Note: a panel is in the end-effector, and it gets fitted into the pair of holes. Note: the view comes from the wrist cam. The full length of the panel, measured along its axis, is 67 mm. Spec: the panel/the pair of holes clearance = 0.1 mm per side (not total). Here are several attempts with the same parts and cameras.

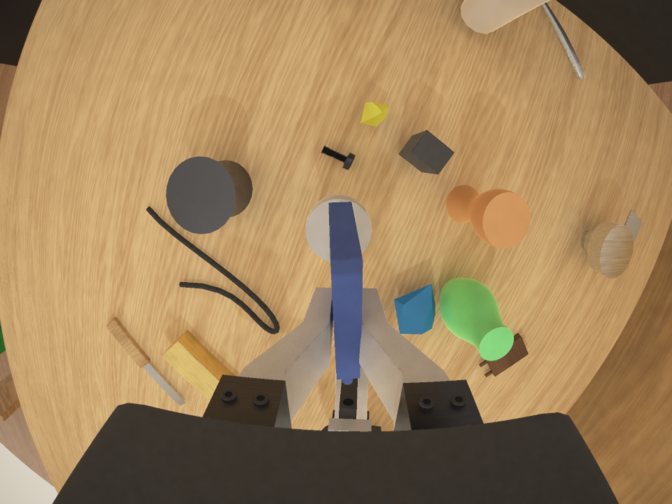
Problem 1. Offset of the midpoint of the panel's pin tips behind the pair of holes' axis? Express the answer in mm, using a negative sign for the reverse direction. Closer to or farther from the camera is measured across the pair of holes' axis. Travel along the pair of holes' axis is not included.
3.1
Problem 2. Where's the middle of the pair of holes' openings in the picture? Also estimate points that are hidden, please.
(349, 380)

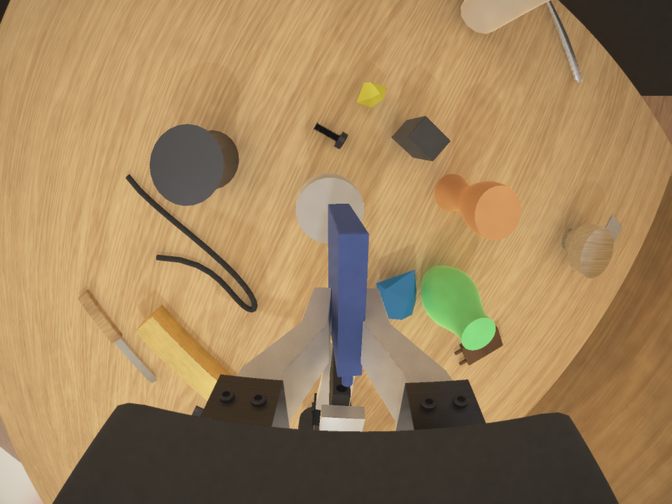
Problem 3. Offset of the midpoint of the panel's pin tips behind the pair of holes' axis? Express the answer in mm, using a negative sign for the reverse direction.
-2.5
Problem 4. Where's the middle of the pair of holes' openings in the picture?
(341, 365)

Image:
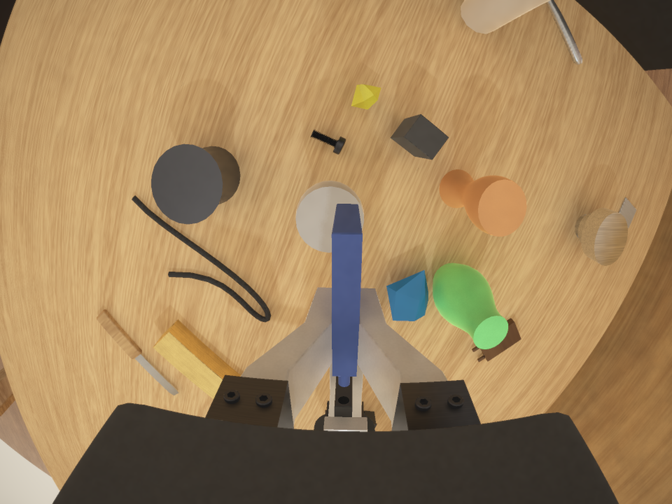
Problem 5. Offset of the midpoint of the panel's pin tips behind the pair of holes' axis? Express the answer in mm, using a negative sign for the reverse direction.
0.0
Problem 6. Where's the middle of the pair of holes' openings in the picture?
(344, 376)

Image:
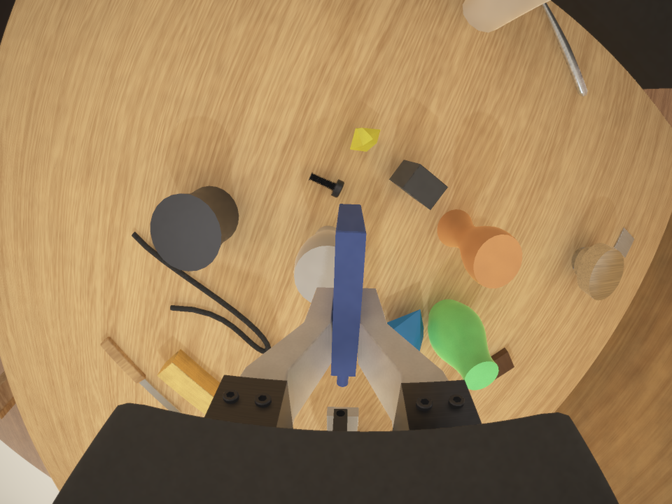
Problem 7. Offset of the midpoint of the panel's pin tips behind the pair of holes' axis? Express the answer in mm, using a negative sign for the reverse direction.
8.0
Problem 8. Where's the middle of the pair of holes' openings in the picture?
(339, 435)

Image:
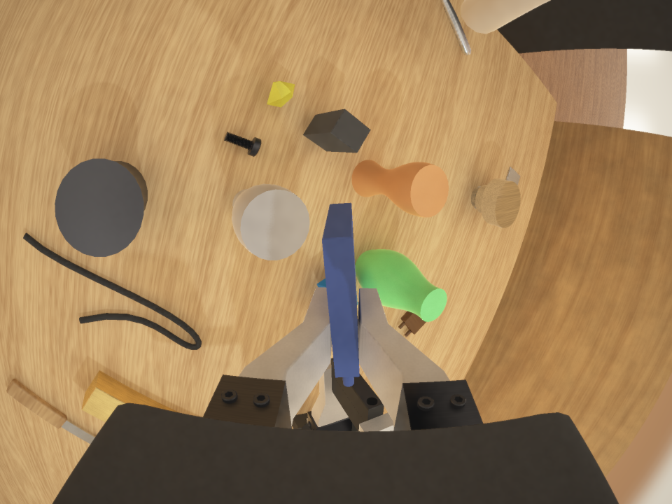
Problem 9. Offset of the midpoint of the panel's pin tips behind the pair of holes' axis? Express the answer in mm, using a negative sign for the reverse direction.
4.3
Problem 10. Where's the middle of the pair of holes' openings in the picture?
(355, 379)

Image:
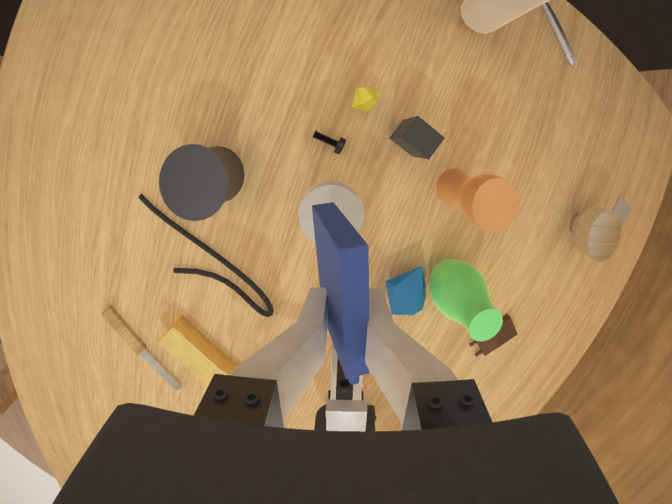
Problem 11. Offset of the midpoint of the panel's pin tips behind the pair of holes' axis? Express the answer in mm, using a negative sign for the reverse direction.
-8.2
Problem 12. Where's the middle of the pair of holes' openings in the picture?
(345, 362)

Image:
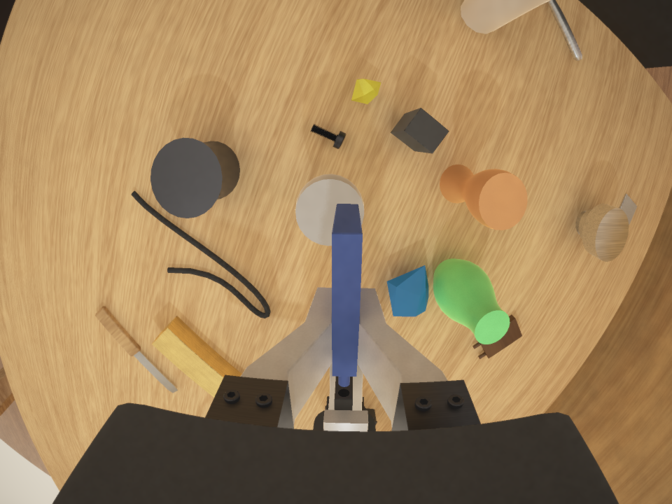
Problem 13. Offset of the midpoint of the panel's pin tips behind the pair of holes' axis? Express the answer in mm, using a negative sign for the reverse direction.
0.0
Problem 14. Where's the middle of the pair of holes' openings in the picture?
(344, 369)

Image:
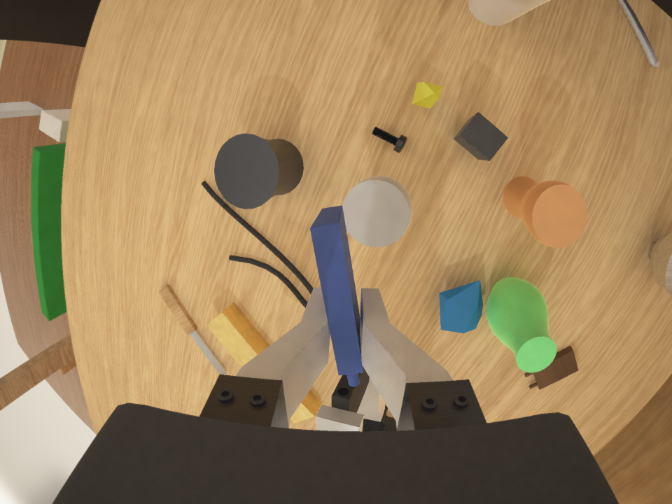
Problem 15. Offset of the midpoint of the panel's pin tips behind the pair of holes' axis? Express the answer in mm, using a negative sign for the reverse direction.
0.0
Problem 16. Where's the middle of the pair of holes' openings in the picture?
(353, 369)
